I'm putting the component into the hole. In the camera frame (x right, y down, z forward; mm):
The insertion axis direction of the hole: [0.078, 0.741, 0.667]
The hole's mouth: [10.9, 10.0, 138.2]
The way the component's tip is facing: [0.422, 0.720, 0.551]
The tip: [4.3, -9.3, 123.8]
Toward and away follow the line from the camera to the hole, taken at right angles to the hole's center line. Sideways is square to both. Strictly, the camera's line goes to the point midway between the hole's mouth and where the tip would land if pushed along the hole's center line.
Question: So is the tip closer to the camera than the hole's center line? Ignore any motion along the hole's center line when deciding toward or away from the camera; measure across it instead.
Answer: no
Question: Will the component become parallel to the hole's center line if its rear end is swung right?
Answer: yes
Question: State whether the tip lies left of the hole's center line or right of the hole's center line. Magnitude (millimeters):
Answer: 4.8 mm left
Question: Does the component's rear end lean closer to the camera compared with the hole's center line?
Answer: no
